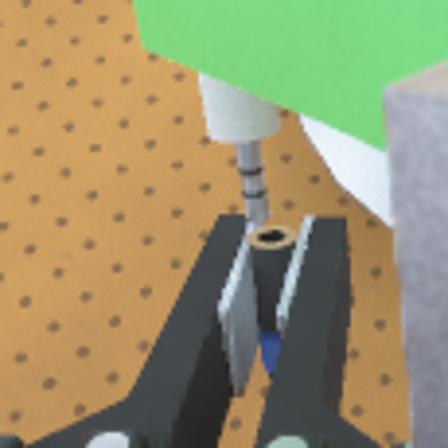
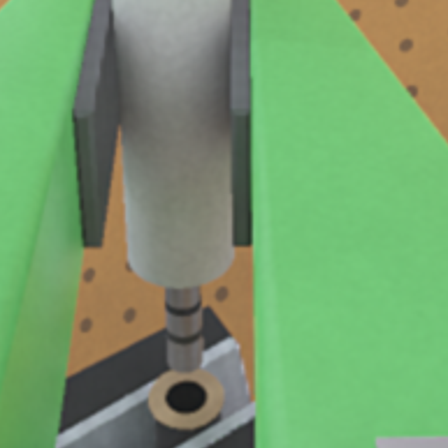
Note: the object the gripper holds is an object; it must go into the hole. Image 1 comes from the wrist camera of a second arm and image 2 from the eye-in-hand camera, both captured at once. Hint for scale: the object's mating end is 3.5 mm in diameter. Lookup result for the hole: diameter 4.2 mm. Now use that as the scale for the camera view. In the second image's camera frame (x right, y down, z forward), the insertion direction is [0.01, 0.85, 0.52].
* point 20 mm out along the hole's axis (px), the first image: (260,109)
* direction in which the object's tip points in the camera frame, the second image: [0.00, 0.89, 0.45]
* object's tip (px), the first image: (259,220)
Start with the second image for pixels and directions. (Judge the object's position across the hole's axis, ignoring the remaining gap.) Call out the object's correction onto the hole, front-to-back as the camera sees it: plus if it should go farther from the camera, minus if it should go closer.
-2.3 mm
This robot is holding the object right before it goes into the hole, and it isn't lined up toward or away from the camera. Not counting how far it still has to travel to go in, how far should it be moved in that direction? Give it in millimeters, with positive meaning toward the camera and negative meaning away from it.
+2.3 mm
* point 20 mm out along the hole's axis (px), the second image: (179,247)
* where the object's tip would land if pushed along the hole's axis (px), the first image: (260,233)
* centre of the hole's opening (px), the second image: (186,397)
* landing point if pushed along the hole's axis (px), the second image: (186,379)
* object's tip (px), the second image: (185,364)
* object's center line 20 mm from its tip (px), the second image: (179,201)
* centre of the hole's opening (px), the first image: (272,236)
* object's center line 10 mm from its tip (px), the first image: (249,157)
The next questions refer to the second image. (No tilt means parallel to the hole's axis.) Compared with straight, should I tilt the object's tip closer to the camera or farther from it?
Farther from the camera.
